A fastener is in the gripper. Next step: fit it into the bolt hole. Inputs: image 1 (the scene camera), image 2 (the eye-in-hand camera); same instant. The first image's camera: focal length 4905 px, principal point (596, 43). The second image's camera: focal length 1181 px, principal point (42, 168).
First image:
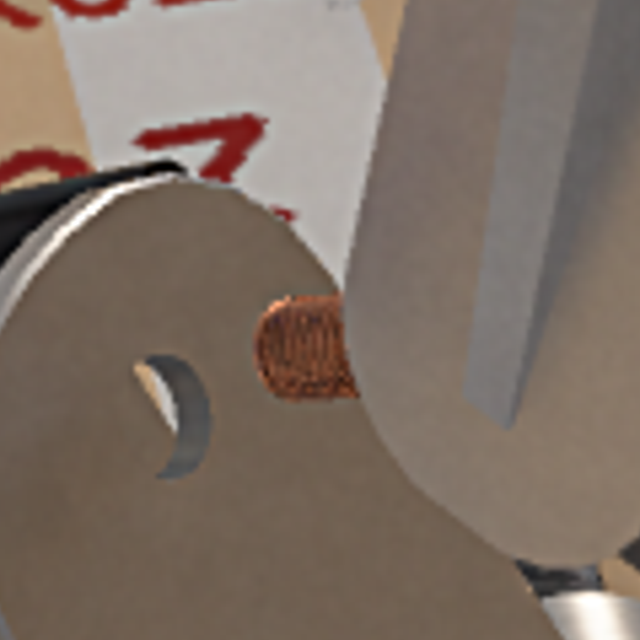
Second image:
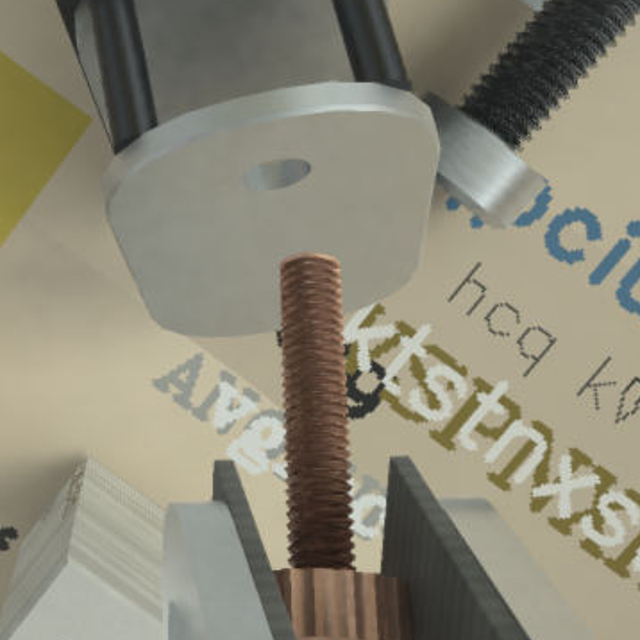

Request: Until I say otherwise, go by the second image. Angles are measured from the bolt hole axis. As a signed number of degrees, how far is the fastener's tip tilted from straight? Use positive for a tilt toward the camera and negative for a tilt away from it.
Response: -4.3°

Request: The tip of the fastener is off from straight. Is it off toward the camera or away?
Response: away

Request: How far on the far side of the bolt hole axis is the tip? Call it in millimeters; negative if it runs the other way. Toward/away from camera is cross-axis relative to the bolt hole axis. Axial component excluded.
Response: -3

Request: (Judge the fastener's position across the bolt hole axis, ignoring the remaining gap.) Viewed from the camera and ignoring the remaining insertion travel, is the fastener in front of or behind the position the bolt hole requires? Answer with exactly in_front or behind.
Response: in_front

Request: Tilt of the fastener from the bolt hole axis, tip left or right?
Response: Right

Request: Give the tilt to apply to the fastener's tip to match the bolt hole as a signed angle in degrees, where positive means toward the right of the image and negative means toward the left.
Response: -10.3°
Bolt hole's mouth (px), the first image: (166, 416)
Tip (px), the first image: (292, 349)
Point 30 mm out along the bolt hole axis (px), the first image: (555, 358)
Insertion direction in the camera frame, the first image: [-0.76, 0.15, 0.63]
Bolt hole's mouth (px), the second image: (275, 174)
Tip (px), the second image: (309, 264)
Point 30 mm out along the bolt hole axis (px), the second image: (345, 462)
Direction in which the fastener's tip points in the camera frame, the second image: [0.07, -0.88, 0.47]
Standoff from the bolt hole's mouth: 11 mm
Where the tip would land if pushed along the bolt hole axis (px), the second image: (284, 162)
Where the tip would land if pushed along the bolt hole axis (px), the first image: (152, 371)
